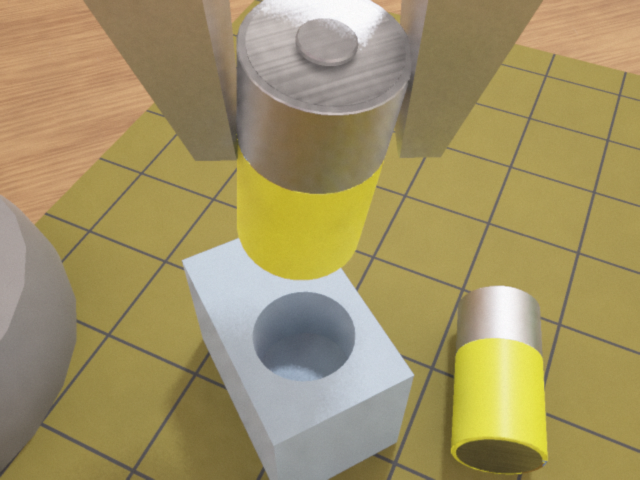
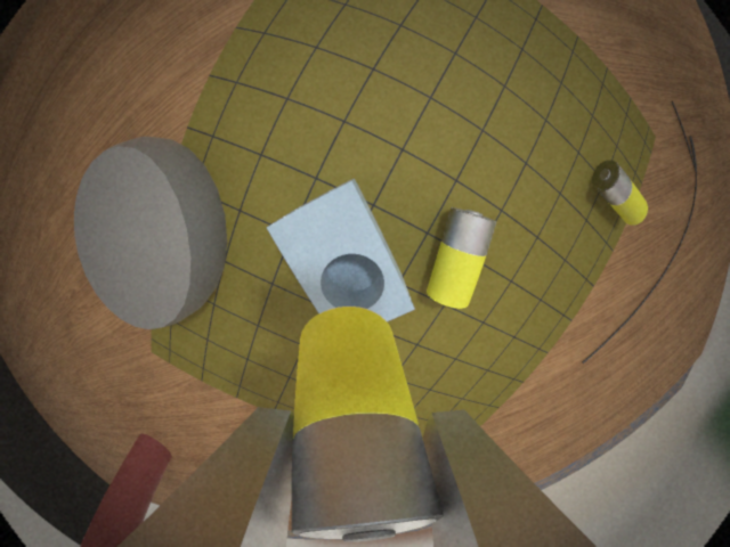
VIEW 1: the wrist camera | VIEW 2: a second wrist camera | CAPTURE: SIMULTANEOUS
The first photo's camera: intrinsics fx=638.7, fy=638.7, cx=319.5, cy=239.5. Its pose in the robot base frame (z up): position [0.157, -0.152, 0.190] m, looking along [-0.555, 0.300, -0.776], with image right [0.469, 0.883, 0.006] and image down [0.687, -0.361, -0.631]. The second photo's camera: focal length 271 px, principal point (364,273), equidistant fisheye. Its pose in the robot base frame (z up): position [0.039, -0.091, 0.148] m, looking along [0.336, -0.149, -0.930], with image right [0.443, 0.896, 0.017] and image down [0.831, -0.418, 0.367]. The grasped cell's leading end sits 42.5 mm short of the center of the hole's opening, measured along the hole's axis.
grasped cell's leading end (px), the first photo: (298,226)
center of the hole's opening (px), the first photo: (304,334)
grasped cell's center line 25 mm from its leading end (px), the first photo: (310,153)
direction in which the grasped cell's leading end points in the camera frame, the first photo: [-0.11, 0.51, 0.85]
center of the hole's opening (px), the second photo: (352,284)
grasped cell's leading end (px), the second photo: (346,342)
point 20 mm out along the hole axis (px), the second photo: (351,307)
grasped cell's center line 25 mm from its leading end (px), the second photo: (354,420)
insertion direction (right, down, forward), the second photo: [-0.02, -0.37, 0.93]
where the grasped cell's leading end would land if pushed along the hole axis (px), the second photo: (351,282)
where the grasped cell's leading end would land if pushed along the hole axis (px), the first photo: (302,331)
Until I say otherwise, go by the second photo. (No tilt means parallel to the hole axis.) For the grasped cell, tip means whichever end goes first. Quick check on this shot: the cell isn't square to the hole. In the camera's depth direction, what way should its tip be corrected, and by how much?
Away from the camera, 8°
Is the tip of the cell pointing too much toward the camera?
Yes
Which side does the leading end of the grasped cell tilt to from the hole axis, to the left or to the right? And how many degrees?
6° left
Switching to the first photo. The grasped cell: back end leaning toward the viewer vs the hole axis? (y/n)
yes
